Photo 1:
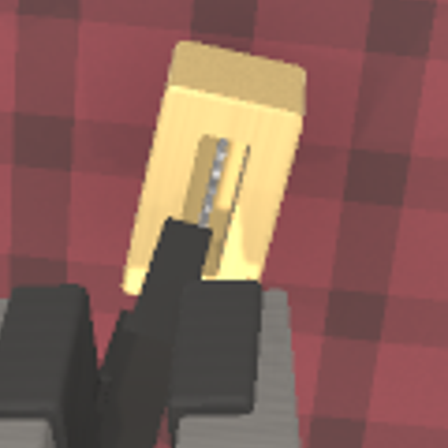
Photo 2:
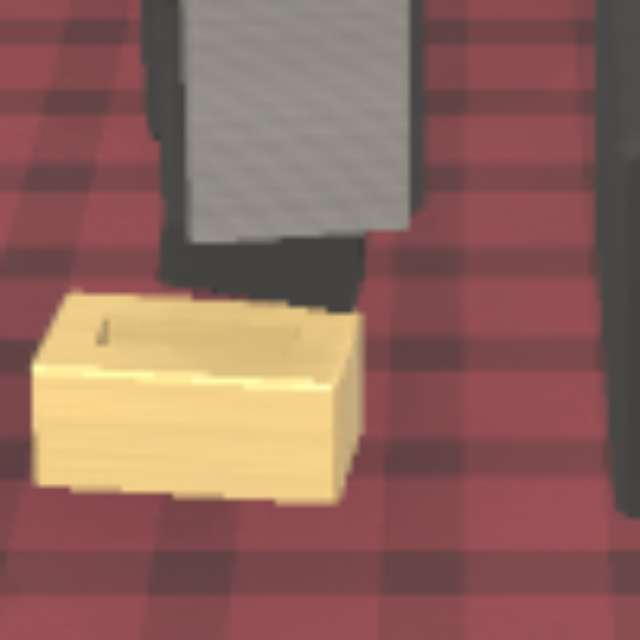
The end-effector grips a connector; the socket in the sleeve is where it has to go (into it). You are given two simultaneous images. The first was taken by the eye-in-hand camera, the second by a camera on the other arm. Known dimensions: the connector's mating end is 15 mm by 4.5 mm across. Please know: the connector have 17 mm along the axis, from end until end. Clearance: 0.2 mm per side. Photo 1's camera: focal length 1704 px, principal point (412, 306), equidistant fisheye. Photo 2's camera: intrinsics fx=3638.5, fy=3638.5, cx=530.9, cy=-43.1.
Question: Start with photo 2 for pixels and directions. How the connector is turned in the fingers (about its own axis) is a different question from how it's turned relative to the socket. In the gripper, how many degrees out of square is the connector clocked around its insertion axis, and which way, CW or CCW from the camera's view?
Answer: 17° CW
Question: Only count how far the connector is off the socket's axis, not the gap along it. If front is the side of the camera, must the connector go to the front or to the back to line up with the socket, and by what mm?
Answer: To the back, 2.7 mm.
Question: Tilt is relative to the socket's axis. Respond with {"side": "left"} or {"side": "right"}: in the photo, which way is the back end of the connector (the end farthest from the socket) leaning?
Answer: {"side": "right"}
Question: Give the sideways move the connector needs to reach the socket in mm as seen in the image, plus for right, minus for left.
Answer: -4.8 mm
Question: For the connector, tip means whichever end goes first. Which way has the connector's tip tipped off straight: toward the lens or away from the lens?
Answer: Away from the lens, by 7°.
